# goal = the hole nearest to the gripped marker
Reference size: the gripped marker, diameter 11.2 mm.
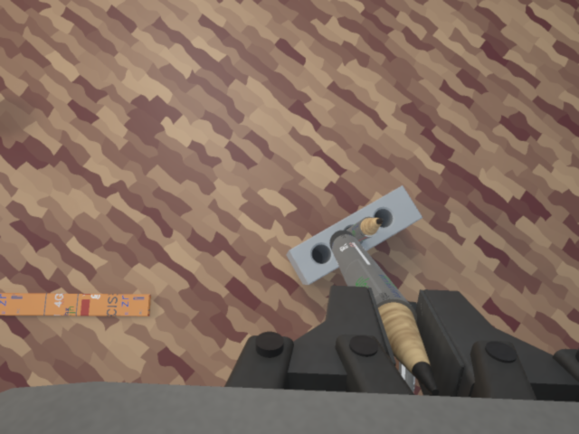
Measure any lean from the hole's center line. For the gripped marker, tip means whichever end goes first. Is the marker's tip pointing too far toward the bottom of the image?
No
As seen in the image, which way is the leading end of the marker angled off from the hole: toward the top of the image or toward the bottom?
top
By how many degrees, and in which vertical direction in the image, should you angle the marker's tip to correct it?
18° down
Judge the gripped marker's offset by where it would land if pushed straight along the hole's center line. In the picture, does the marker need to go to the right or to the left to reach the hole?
It needs to go to the right.
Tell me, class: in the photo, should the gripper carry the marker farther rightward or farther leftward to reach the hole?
It should carry it farther rightward.
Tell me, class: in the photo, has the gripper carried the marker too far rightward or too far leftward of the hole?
It has carried it too far leftward.
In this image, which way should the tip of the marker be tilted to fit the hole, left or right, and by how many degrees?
Left, 3 degrees
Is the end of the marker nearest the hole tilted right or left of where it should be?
right
